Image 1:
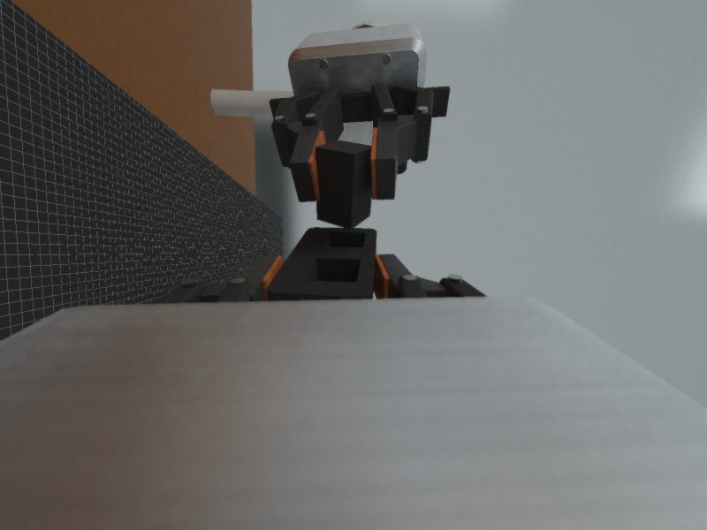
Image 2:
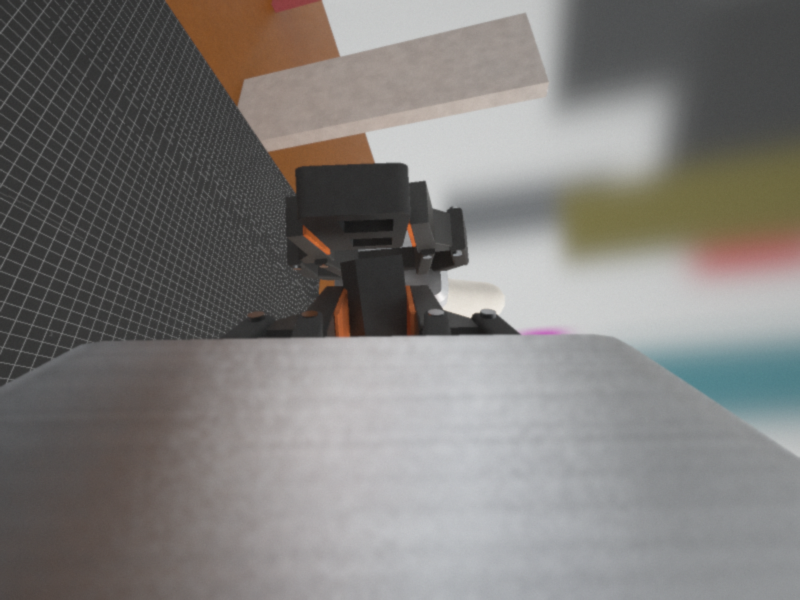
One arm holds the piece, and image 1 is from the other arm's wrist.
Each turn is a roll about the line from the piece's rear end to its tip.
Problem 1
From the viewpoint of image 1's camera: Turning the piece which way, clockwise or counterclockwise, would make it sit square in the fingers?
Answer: Counterclockwise
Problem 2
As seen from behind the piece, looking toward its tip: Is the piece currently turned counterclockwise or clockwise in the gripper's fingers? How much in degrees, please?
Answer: Clockwise, 25°
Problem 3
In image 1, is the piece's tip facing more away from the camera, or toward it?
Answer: Away
